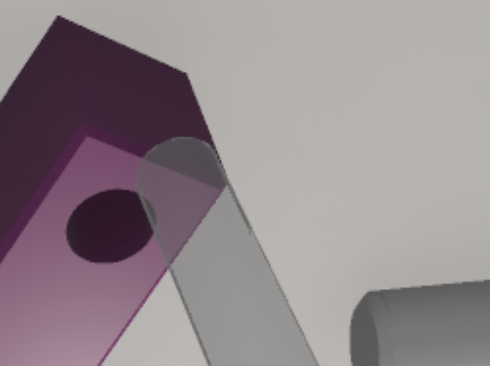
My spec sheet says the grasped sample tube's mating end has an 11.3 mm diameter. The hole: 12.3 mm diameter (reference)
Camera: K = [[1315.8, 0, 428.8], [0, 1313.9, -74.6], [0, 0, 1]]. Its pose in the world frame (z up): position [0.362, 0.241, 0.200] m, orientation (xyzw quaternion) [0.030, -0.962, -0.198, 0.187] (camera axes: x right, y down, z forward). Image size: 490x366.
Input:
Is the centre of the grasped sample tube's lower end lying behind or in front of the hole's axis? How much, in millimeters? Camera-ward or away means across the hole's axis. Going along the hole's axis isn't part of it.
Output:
9 mm in front
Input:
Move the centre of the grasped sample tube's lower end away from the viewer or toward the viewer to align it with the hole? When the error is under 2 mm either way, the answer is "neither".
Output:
away
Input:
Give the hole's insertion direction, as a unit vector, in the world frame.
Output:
[0.00, 0.00, -1.00]
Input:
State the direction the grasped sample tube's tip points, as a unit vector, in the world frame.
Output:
[0.12, -0.15, -0.98]
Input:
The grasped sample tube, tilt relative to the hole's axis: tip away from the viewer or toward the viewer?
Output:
toward
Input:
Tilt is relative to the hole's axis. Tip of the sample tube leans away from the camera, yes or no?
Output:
No
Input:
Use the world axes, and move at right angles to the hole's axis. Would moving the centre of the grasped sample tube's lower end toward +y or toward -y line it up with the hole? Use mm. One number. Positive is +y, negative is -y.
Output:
12
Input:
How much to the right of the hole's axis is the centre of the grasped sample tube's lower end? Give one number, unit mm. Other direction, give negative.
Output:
10
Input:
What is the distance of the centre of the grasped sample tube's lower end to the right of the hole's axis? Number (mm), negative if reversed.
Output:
10
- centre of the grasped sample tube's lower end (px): (174, 166)
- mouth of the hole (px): (111, 226)
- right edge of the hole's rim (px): (155, 212)
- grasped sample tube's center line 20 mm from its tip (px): (221, 272)
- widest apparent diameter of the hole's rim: 92 px
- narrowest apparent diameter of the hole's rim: 71 px
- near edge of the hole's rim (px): (101, 191)
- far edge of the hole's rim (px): (121, 260)
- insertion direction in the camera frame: [-0.35, -0.39, 0.85]
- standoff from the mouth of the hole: 4 mm
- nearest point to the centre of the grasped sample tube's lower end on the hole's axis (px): (115, 244)
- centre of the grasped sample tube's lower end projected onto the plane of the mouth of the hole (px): (169, 150)
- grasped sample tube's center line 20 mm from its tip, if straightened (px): (204, 256)
